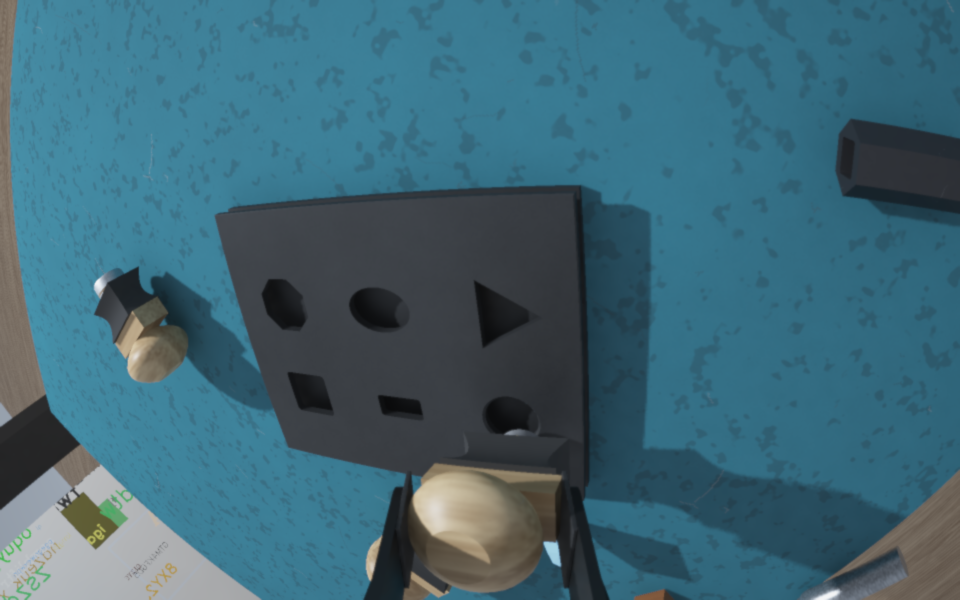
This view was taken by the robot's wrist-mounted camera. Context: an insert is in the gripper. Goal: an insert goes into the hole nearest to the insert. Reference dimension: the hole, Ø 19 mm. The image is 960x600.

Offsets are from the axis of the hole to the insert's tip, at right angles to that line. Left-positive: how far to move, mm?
8.1 mm
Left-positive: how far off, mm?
-8.1 mm
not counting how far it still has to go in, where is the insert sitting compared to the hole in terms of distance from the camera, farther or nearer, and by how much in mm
farther, 5.2 mm
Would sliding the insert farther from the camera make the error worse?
Yes
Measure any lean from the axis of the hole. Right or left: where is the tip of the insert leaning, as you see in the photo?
right
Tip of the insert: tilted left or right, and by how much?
Right by 4.5°
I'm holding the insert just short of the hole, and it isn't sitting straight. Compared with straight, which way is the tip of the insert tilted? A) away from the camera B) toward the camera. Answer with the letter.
A
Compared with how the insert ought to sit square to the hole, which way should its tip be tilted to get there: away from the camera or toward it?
Toward it
